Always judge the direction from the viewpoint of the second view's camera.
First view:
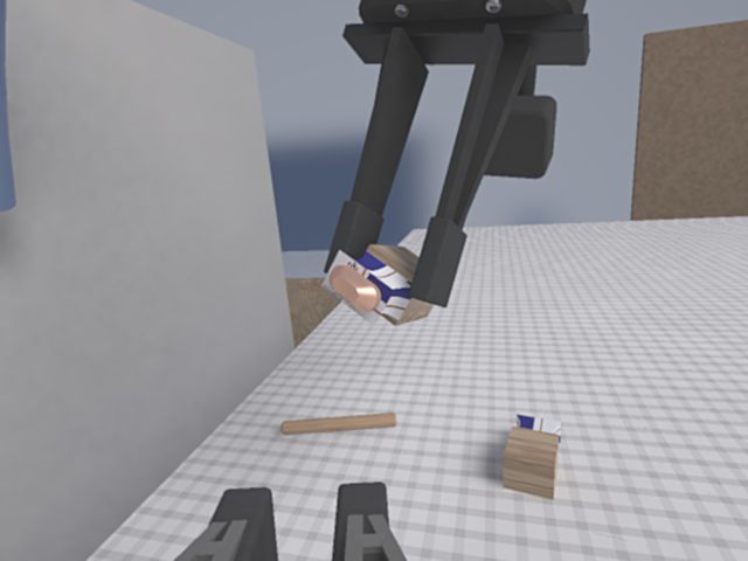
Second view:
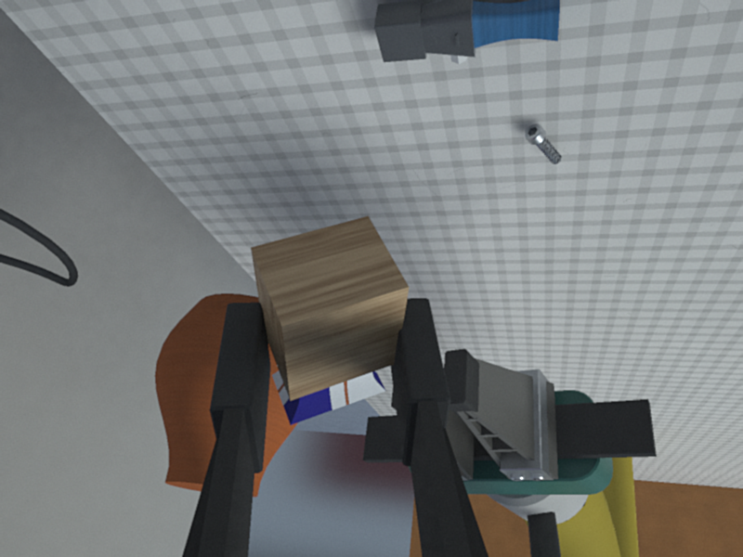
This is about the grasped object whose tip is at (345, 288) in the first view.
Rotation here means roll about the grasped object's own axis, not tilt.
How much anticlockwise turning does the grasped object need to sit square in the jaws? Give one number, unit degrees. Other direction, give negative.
-19
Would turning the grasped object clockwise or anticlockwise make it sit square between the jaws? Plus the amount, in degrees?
Clockwise, 19 degrees
